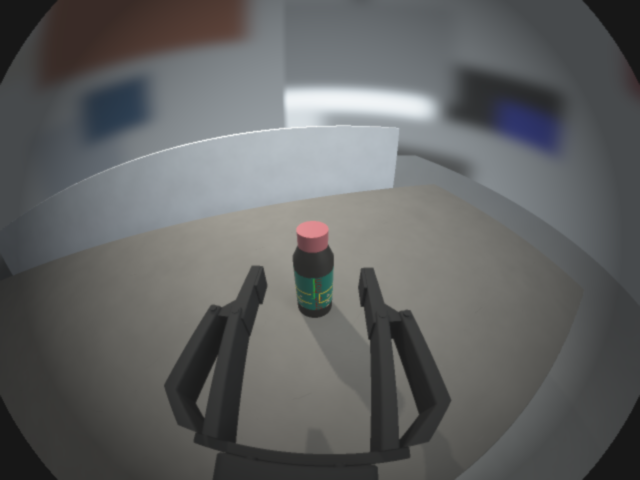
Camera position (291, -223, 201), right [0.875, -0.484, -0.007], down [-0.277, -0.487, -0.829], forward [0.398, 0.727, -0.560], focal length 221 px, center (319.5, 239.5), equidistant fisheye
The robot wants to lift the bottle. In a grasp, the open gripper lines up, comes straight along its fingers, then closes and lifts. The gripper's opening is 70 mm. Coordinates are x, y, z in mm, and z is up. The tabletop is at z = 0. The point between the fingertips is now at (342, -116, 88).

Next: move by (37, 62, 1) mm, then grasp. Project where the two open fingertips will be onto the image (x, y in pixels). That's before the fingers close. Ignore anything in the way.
(282, 226) and (351, 226)

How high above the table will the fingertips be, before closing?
89 mm

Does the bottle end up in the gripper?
Yes

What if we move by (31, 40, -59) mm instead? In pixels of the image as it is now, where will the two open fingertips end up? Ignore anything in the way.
(289, 284) and (354, 284)

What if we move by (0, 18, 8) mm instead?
(257, 254) and (346, 256)

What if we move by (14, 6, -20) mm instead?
(282, 283) and (365, 284)

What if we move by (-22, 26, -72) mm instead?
(250, 317) and (317, 321)

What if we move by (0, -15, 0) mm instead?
(272, 289) and (372, 290)

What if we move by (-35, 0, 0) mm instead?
(221, 290) and (317, 295)

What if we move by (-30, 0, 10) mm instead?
(223, 278) and (323, 282)

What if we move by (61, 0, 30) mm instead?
(335, 220) and (420, 222)
